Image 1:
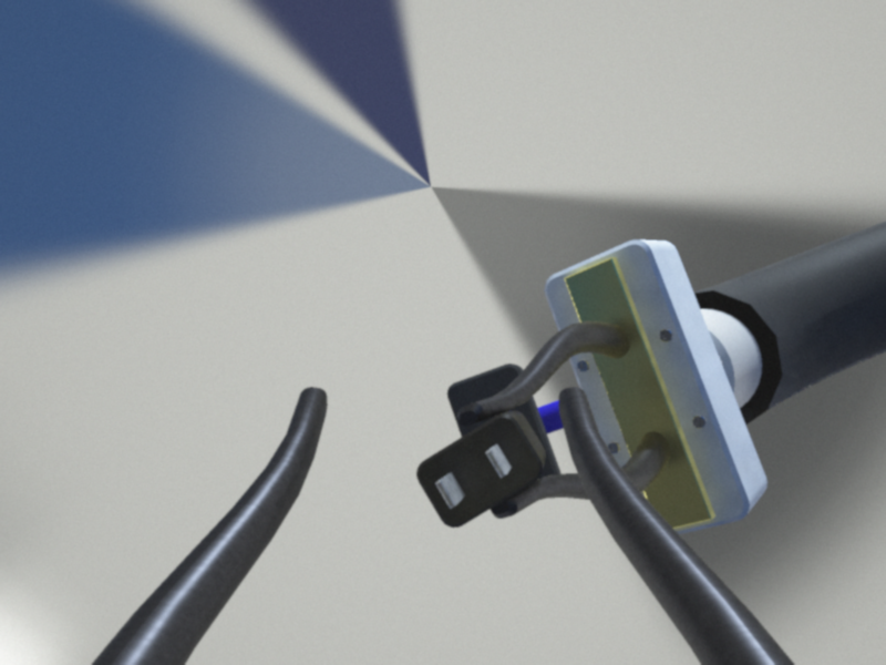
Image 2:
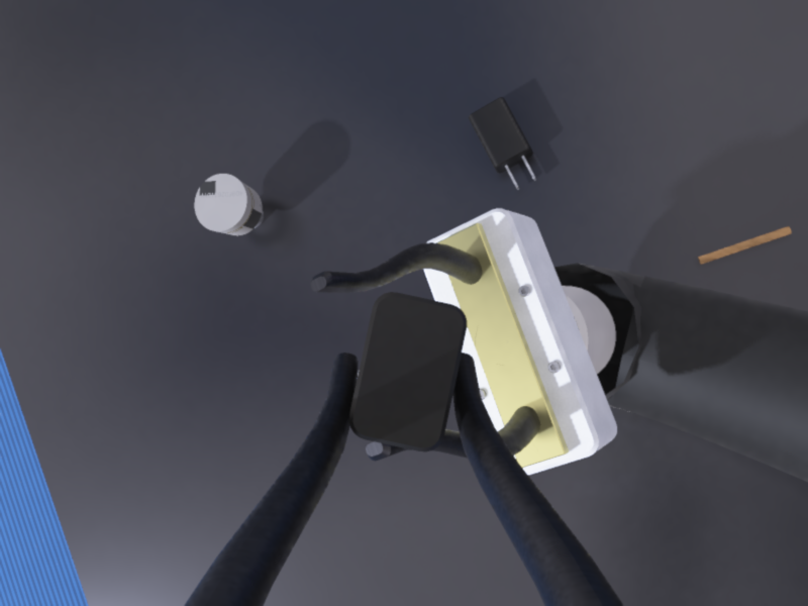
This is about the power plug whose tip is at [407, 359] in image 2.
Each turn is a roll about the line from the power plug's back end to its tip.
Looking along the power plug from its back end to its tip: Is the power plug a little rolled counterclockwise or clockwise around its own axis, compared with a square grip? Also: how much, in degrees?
12 degrees clockwise
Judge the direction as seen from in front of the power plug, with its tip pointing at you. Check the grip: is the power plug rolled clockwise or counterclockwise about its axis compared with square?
Counterclockwise
